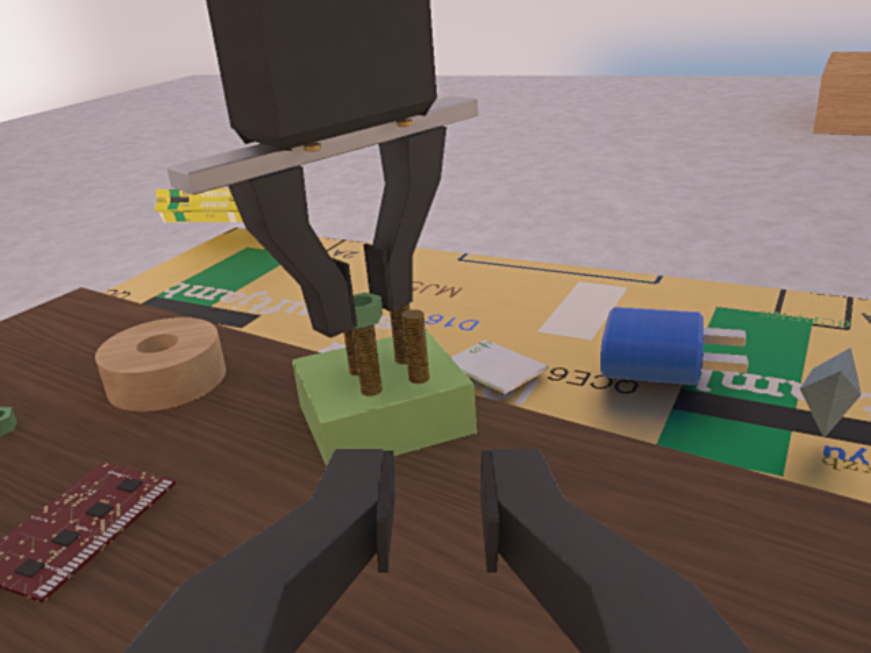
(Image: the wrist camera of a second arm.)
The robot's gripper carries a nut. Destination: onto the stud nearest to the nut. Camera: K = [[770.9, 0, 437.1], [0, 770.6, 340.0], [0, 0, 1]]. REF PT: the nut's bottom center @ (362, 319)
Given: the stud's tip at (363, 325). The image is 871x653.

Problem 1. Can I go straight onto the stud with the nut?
Yes. It's lined up and straight, so slide it straight on.
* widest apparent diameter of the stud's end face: 23 px
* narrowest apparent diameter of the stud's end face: 10 px
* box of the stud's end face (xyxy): [351, 320, 374, 330]
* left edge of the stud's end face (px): (351, 326)
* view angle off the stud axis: 64°
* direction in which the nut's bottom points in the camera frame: [0.07, 0.89, 0.46]
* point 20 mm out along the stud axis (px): (355, 270)
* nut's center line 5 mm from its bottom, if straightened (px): (360, 305)
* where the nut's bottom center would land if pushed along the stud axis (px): (363, 325)
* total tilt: 0°
